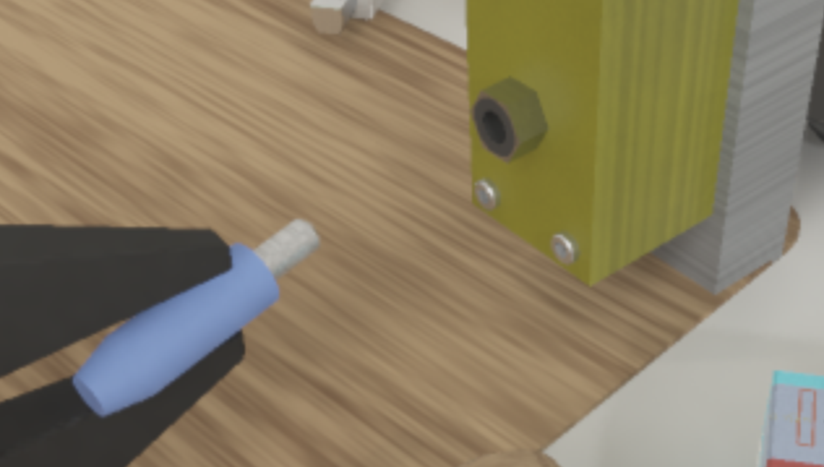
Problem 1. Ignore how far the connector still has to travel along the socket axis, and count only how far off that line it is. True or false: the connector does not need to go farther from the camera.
False
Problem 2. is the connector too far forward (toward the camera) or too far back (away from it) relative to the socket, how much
too far forward, 2.4 mm
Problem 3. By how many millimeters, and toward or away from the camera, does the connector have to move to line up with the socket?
2.4 mm away from the camera.
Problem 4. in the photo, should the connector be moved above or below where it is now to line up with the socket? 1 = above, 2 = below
1
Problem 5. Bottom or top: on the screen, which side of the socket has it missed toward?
bottom
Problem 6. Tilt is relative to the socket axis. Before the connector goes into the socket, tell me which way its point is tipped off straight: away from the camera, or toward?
Away
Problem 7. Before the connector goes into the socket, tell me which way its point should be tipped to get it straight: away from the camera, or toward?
Toward
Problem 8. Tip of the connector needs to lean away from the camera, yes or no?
No
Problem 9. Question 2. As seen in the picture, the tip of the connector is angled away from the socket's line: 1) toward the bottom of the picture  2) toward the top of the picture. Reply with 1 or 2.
2
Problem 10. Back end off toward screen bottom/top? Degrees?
Toward screen bottom, 9°
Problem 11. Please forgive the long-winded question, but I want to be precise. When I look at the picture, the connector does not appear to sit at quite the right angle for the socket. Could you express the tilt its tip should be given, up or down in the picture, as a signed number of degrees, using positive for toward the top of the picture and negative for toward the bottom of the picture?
-9°
